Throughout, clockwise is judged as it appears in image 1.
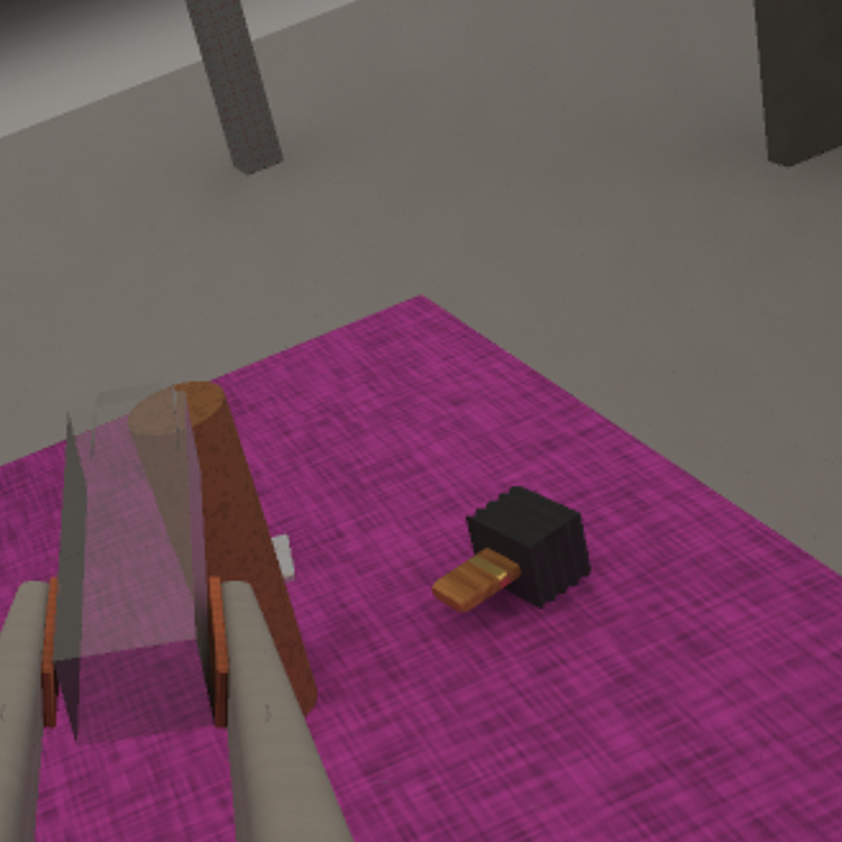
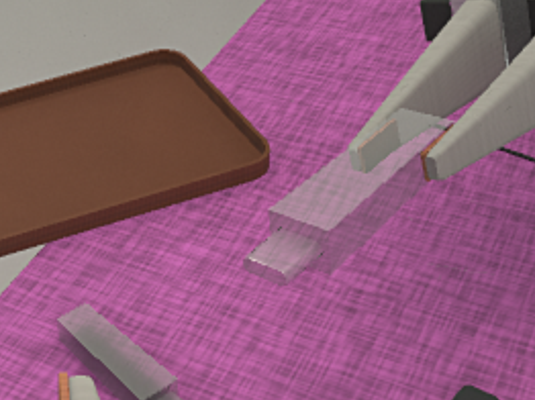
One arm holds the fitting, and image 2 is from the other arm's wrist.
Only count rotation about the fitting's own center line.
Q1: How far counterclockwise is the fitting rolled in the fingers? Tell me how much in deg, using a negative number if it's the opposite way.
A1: 11
